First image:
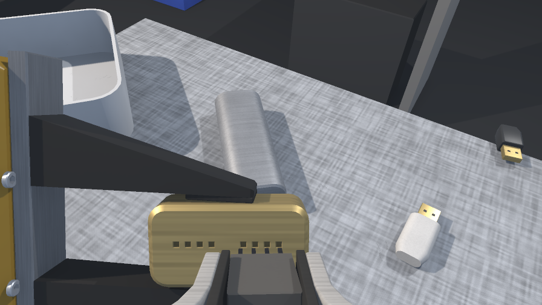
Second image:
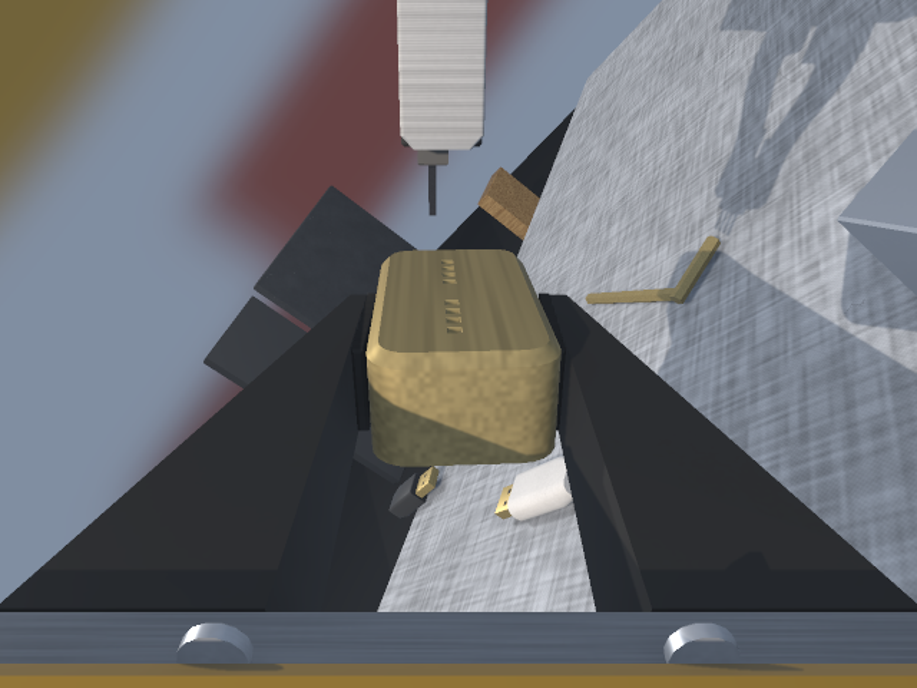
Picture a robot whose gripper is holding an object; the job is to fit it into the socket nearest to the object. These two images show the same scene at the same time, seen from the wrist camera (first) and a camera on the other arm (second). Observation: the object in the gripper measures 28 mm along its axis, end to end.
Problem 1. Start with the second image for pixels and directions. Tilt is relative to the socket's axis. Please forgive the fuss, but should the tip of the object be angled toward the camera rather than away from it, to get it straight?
No
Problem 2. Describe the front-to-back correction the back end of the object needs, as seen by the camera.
Leaning toward the camera
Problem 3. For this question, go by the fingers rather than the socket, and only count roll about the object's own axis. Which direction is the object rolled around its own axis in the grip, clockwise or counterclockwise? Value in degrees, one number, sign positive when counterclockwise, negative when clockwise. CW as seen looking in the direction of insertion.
0.0
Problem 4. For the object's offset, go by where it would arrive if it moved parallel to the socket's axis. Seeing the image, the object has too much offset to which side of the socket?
The left
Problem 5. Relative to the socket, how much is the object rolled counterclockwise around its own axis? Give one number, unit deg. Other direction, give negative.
0.0
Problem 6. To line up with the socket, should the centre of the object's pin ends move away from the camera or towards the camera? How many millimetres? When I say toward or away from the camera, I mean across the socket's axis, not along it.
0 mm
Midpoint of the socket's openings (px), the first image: [261, 244]
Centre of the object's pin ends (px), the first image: [260, 249]
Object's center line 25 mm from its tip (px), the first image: [264, 296]
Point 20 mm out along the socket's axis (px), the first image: [260, 273]
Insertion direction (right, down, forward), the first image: [0.00, -0.13, 0.99]
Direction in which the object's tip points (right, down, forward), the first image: [-0.04, -0.15, 0.99]
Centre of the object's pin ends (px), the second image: [432, 208]
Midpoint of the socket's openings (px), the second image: [448, 271]
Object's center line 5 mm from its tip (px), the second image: [432, 176]
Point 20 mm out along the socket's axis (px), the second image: [447, 149]
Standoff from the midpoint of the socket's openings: 11 mm
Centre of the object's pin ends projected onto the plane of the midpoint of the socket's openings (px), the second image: [433, 271]
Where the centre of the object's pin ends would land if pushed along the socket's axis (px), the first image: [260, 236]
